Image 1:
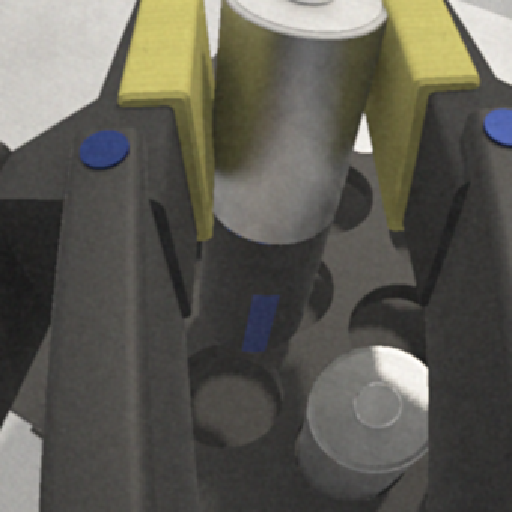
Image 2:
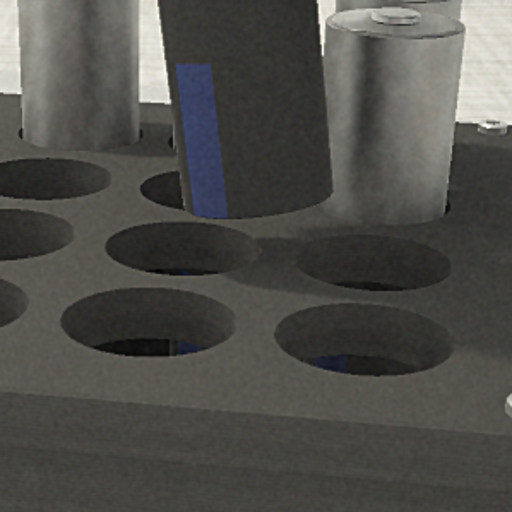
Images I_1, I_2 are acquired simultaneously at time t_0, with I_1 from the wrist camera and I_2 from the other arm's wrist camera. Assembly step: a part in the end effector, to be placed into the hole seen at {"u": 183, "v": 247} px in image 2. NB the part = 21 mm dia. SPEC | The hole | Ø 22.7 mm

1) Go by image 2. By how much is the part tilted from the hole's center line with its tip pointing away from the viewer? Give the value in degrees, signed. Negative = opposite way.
-5

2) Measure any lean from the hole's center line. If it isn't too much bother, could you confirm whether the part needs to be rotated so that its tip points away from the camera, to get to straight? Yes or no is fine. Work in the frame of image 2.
Yes

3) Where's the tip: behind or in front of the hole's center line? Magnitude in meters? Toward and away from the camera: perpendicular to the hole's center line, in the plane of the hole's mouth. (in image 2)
0.0036 m in front

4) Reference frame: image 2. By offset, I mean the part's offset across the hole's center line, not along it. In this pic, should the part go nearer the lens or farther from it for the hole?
Farther
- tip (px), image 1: (250, 307)
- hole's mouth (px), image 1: (282, 287)
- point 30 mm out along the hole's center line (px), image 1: (285, 209)
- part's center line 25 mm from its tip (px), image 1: (265, 229)
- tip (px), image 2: (258, 200)
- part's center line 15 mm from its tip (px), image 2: (247, 91)
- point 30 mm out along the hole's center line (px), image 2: (186, 33)
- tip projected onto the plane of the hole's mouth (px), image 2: (256, 258)
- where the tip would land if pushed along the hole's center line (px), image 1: (251, 324)
